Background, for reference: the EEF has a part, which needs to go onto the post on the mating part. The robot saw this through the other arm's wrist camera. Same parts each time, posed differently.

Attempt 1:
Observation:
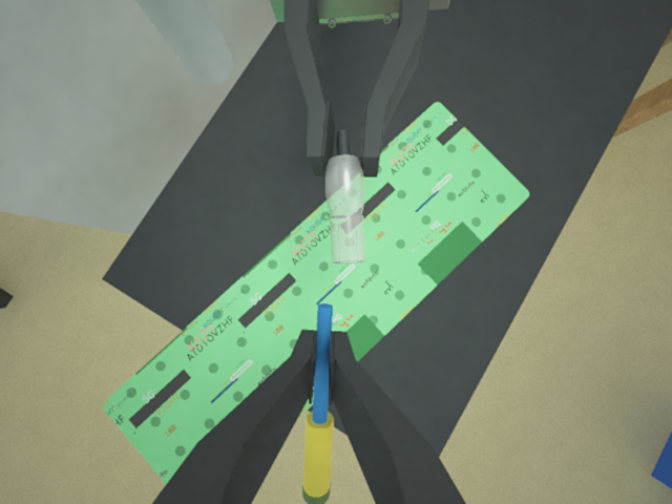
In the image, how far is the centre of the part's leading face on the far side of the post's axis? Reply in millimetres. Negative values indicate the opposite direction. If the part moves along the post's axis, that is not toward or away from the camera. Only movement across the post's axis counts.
-6

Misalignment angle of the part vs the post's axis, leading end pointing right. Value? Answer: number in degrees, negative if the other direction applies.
6

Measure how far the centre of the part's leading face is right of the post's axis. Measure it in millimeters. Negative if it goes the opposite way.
11
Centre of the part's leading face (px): [348, 261]
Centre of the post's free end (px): [325, 305]
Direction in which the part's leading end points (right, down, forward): [0.05, 1.00, 0.05]

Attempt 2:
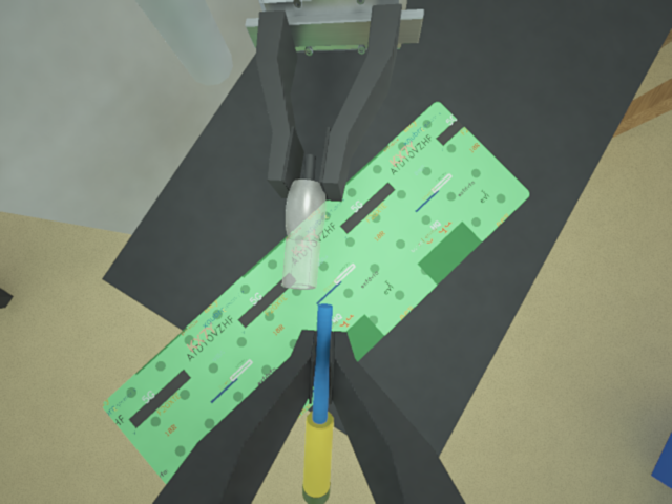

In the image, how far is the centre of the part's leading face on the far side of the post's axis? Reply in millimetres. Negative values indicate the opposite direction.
-9

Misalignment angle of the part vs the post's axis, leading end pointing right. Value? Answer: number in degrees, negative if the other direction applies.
-2

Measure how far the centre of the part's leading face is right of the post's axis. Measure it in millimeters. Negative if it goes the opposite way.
-14
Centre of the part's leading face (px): [299, 286]
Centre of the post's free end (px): [325, 305]
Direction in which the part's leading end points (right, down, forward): [-0.09, 1.00, 0.01]

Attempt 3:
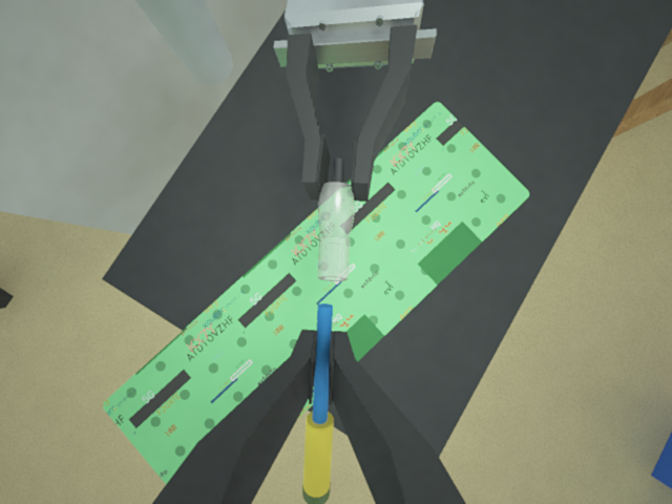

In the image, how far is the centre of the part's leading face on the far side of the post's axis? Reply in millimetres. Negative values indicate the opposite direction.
4

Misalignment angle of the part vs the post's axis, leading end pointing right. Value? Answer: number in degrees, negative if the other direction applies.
0

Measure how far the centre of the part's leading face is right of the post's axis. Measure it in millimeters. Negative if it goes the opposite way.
3
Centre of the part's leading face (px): [332, 278]
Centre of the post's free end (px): [325, 305]
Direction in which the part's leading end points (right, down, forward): [-0.05, 1.00, 0.07]

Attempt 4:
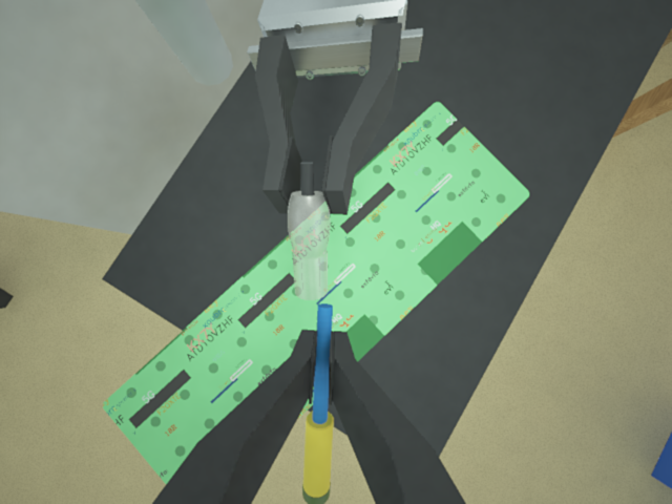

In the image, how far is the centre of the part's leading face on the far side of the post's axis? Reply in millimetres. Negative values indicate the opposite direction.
-2

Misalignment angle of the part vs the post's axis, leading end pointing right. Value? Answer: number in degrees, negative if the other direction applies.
3

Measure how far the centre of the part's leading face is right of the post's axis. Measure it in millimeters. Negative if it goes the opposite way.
-8
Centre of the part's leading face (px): [311, 291]
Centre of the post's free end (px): [325, 305]
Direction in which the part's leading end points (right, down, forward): [-0.01, 0.91, 0.41]

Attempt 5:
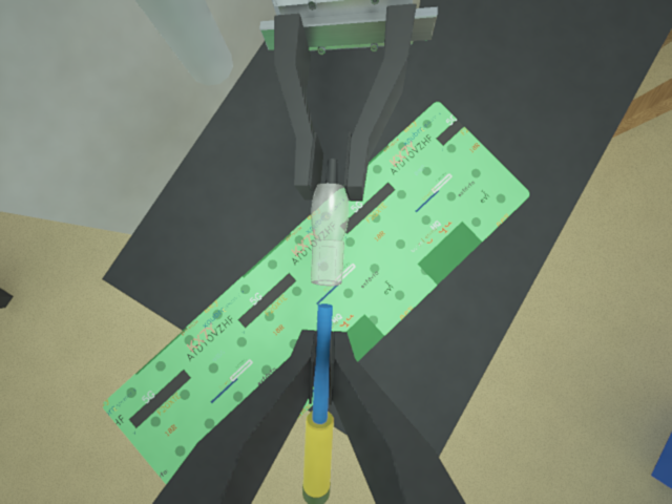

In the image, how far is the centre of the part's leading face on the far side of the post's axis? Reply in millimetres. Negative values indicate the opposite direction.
0

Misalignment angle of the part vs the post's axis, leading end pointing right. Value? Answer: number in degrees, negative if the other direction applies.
0

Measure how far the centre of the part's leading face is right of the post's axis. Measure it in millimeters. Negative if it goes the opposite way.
0
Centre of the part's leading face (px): [326, 282]
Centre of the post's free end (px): [325, 305]
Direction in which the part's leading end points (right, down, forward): [-0.05, 1.00, 0.07]

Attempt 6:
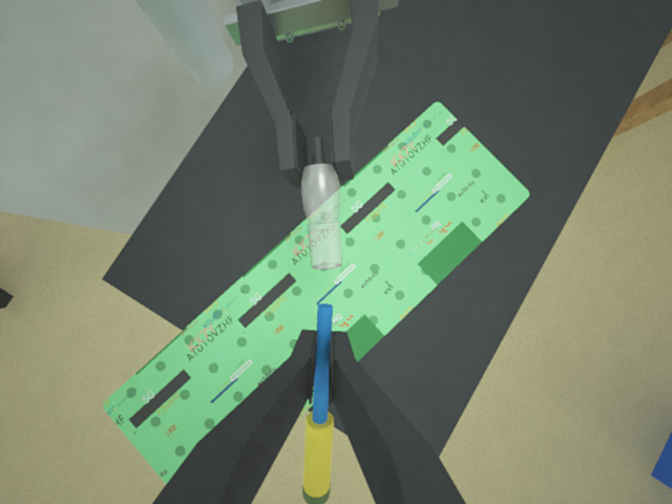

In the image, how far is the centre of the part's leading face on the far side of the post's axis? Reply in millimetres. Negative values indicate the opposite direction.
0

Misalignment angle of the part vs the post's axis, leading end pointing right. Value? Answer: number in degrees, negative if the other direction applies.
7

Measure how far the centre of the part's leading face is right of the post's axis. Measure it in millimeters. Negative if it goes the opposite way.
0
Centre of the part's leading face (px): [327, 265]
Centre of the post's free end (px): [325, 305]
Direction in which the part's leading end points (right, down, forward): [0.07, 0.99, 0.15]
